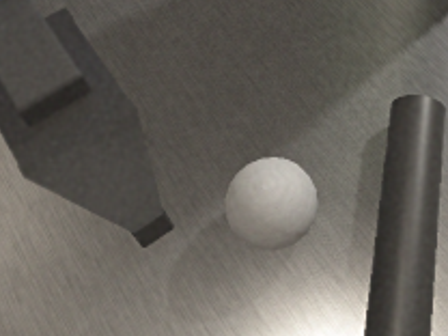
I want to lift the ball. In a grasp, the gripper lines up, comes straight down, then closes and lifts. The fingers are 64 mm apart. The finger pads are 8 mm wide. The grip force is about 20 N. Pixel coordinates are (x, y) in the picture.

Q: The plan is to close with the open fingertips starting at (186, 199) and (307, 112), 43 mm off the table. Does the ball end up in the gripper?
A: No.
